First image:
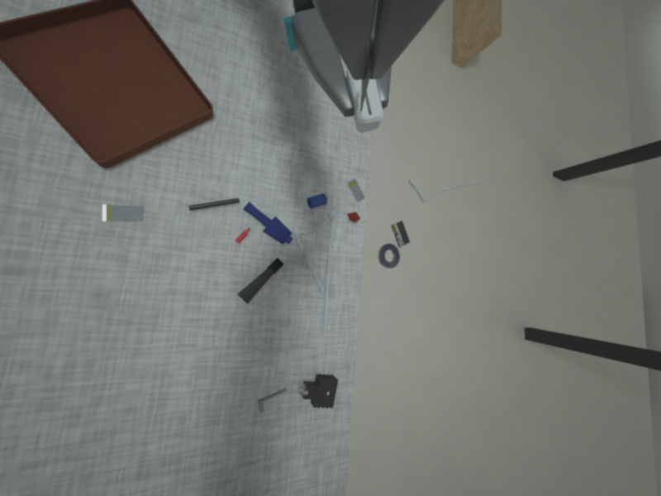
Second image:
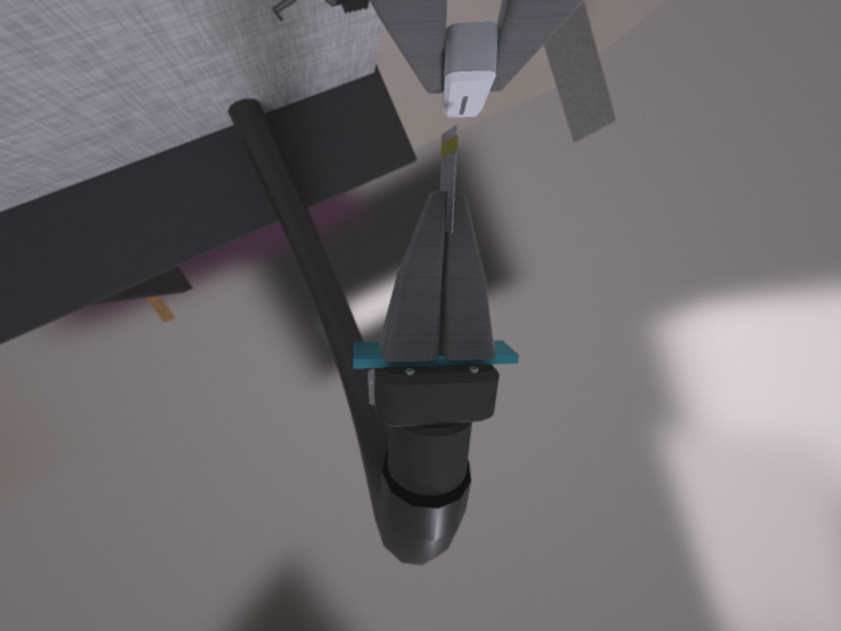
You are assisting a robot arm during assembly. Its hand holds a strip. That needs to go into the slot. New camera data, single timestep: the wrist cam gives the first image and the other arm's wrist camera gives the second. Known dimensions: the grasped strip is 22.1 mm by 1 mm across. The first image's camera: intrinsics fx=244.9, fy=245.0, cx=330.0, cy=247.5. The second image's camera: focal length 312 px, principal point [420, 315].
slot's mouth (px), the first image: [366, 98]
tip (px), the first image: [361, 96]
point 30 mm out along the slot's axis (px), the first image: [374, 68]
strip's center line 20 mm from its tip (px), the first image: [365, 78]
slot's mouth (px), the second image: [463, 106]
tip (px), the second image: [449, 130]
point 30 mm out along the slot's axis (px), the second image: [461, 180]
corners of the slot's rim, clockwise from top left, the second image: [462, 96], [468, 96], [463, 115], [458, 115]
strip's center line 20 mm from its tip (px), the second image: [447, 178]
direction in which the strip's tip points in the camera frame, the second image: [0.02, -0.94, -0.34]
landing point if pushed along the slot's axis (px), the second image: [449, 109]
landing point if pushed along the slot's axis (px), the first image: [359, 104]
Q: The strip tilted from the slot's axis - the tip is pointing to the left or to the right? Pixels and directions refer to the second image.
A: right
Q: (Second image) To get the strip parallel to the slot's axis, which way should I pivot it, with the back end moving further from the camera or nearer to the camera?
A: nearer
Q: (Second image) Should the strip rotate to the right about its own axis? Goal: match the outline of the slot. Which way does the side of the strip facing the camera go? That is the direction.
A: no
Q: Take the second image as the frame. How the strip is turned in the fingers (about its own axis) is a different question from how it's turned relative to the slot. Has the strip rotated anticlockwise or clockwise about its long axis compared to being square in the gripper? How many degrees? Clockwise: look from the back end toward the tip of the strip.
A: 3 degrees clockwise
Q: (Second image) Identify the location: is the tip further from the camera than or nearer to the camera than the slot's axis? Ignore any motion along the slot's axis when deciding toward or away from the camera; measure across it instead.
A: further
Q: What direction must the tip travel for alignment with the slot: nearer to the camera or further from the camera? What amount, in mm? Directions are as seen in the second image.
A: 2.3 mm nearer
